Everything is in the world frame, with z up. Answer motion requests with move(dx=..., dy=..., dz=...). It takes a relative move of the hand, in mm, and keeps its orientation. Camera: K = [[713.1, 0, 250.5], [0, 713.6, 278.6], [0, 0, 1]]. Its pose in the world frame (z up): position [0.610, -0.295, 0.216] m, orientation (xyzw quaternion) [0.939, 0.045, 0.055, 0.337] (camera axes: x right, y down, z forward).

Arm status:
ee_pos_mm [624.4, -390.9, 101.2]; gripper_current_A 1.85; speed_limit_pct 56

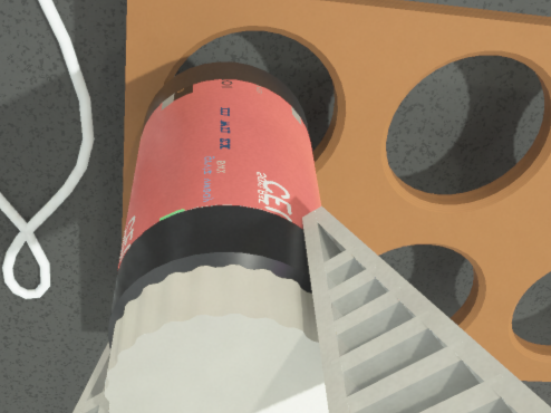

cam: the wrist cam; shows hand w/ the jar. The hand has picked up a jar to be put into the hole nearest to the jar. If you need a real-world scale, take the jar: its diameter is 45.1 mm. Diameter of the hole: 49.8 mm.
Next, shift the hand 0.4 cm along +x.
move(dx=4.0, dy=0.0, dz=0.0)
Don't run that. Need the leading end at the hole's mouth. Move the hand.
move(dx=7.8, dy=1.5, dz=-8.1)
